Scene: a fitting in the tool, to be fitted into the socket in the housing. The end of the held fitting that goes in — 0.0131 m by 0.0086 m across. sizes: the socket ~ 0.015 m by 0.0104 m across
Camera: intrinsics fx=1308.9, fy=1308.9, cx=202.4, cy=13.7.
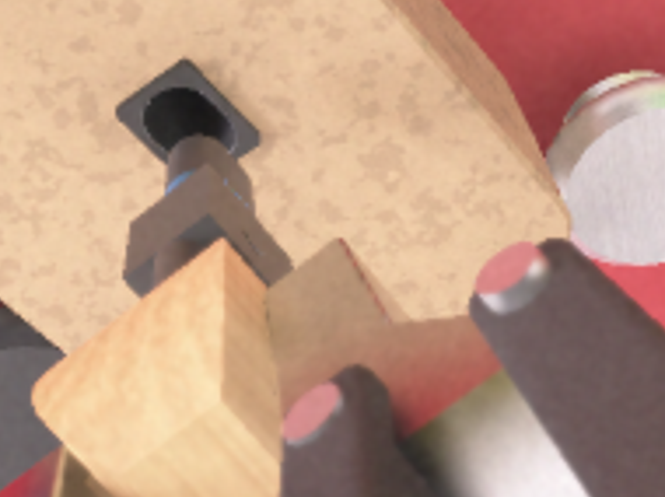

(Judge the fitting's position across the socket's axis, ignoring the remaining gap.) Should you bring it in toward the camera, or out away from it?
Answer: Out away from it

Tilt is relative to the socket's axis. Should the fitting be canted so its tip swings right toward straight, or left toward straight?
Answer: Left

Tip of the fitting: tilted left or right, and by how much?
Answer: Right by 2°

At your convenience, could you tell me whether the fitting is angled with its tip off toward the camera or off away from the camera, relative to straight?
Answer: Away

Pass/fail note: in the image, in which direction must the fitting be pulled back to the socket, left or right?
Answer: Left

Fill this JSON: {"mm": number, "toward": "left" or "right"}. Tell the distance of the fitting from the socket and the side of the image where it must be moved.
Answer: {"mm": 2.2, "toward": "left"}

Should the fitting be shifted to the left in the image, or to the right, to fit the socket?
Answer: It should be shifted to the left.
